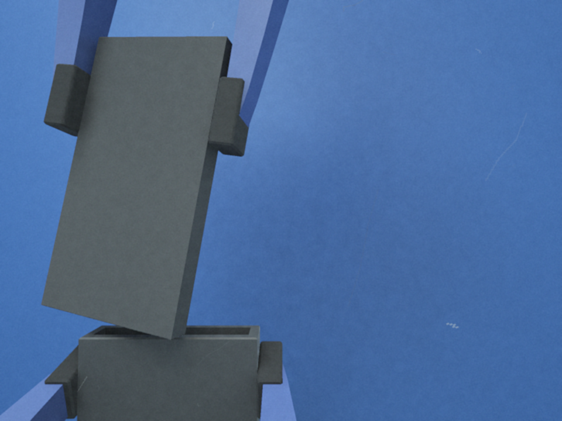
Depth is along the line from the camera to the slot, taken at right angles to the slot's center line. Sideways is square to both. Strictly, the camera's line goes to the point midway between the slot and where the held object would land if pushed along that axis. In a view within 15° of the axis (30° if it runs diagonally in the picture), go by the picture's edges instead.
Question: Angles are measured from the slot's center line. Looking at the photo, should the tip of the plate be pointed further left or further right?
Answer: It should be pointed further right.
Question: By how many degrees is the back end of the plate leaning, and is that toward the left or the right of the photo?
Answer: 9.7°, toward the right.
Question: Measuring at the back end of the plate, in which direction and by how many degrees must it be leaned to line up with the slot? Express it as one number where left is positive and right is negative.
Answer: +9.7°
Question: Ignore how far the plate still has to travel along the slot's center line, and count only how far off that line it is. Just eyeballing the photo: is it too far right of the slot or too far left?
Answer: It's too far left.
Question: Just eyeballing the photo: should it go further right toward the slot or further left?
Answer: It should go further right.
